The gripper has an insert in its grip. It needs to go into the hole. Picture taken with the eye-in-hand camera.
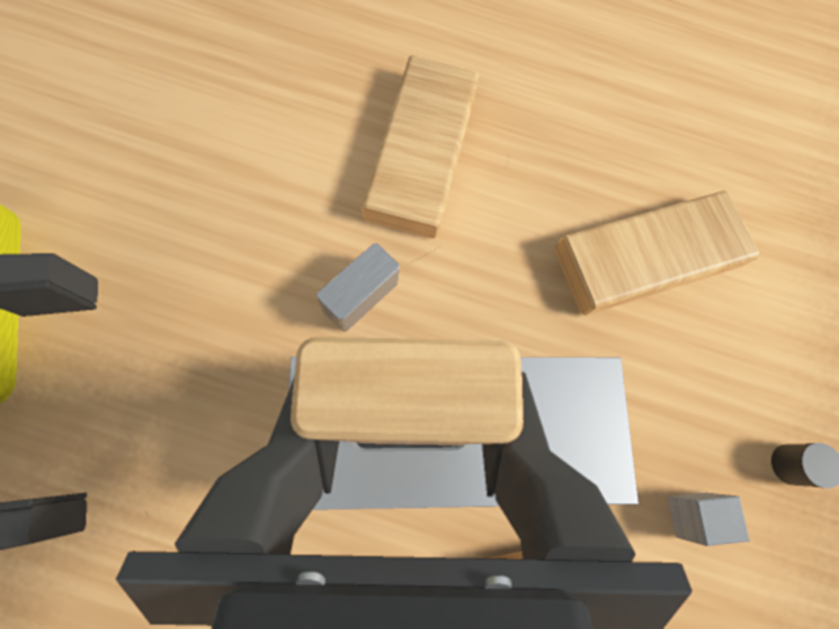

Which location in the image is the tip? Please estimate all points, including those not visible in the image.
[412, 417]
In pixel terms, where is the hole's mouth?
[409, 420]
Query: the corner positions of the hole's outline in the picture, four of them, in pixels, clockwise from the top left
[354, 394], [464, 393], [466, 447], [353, 448]
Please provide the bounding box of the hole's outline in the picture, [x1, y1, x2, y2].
[353, 393, 466, 448]
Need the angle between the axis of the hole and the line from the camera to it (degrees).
4.8 degrees
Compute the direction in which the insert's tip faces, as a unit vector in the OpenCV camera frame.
[0.00, 0.25, 0.97]
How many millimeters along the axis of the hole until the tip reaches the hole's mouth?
Can't tell exactly from nearly end-on: probably 10 to 31 mm. A side view would settle it.
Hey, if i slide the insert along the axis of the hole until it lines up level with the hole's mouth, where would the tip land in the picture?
[410, 420]
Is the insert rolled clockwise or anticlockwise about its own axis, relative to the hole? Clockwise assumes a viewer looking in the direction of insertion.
Clockwise
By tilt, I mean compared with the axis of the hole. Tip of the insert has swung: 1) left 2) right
2
